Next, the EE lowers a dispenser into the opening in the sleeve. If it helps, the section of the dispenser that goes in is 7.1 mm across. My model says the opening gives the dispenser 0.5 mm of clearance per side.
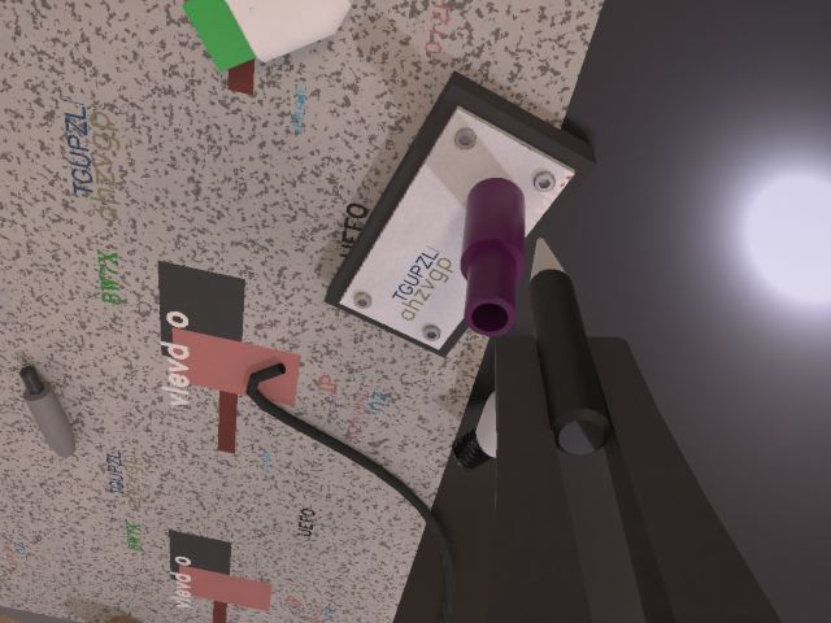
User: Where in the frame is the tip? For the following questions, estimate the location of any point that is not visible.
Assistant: (540, 241)
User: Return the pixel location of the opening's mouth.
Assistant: (489, 317)
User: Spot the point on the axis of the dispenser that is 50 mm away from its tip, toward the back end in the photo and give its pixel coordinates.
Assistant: (572, 397)
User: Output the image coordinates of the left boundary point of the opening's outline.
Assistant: (471, 317)
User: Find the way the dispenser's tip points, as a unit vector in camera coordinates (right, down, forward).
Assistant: [0.06, -0.51, 0.86]
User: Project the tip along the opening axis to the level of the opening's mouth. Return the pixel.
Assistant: (540, 232)
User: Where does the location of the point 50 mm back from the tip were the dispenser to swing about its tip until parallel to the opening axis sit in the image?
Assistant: (546, 436)
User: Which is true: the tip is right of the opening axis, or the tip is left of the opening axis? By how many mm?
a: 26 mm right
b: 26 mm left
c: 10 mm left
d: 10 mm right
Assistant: d
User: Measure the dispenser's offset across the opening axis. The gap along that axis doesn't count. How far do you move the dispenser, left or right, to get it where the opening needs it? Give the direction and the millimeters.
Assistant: 10 mm left
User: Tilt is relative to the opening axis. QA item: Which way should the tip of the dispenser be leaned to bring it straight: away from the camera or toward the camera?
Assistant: The tip should be leaned 9° toward the camera.
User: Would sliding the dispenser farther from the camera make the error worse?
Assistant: No
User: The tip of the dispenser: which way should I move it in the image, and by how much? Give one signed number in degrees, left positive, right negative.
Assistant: -4°
